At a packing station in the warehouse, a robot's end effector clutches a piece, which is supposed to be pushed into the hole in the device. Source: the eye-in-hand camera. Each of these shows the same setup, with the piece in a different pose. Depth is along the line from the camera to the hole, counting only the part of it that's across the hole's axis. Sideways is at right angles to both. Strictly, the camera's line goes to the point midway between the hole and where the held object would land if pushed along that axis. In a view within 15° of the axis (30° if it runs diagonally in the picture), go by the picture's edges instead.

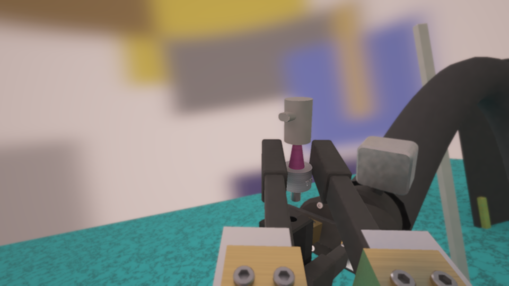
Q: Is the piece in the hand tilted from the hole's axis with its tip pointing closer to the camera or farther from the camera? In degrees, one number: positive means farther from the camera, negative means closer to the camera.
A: 6.5
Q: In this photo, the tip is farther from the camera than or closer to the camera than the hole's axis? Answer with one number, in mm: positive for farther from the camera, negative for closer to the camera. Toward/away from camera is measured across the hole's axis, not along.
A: -2.9

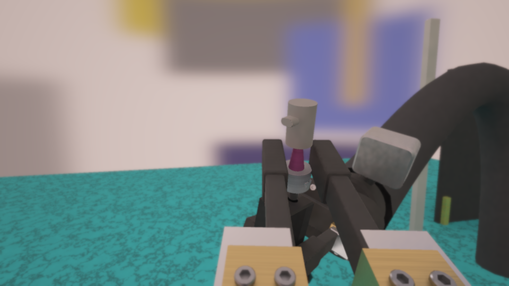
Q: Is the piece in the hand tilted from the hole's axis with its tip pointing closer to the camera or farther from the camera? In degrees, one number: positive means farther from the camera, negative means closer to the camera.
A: 9.0
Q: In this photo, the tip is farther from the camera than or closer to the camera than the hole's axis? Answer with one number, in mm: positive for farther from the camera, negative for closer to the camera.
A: 0.0

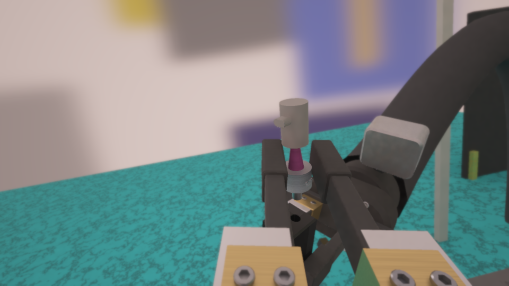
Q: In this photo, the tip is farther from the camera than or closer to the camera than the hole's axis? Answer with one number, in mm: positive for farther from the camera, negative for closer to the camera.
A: 1.9

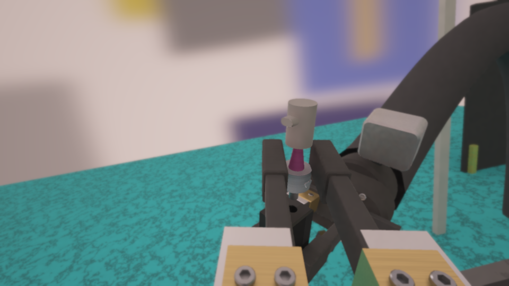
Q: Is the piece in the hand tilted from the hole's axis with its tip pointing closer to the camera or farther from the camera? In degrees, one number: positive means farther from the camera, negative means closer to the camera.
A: 0.0
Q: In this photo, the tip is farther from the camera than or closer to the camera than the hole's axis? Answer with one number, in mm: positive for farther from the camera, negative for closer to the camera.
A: 0.0

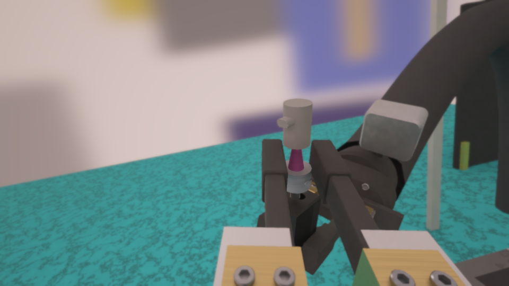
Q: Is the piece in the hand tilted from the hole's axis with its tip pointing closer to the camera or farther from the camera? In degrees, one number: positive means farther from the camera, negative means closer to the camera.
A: 1.1
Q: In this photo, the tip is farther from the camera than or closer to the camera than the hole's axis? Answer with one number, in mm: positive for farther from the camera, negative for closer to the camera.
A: -3.9

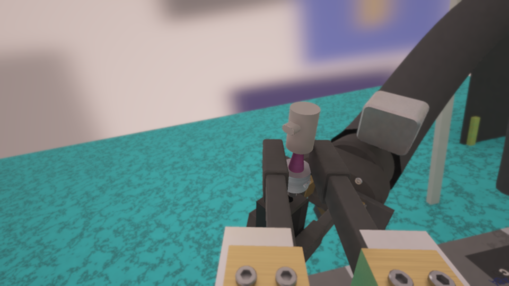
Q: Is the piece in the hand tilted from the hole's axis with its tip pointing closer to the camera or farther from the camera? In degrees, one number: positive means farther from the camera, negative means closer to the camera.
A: 1.5
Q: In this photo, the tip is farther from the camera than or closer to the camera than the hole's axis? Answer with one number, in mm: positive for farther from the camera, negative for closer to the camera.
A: -0.2

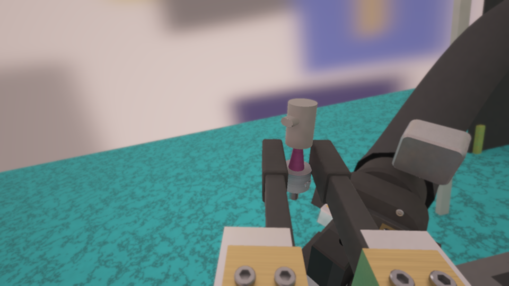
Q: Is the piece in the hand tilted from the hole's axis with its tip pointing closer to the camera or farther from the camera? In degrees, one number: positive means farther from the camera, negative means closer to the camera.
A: -4.8

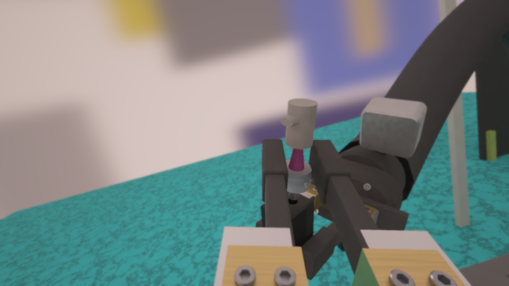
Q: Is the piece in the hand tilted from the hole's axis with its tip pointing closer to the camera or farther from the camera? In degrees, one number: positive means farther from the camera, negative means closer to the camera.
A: 0.7
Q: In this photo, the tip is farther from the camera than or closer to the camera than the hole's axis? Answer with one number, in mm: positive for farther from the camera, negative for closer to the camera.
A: -2.9
